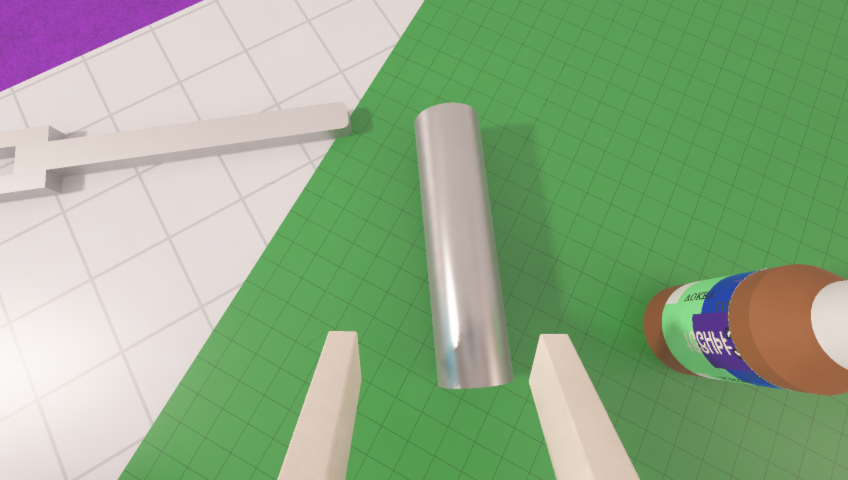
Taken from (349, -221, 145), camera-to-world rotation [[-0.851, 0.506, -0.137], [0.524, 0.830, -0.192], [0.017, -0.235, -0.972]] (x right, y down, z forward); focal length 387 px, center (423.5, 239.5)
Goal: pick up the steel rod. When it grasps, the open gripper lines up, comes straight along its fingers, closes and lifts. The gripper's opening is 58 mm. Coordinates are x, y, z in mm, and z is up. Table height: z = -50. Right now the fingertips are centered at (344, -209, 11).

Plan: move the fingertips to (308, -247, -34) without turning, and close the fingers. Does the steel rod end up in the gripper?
Yes

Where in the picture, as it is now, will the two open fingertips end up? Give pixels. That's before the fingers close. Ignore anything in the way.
(400, 239) and (521, 241)

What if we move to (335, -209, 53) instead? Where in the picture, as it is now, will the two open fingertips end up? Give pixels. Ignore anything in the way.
(369, 344) and (621, 348)

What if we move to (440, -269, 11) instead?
(12, 354) and (191, 356)
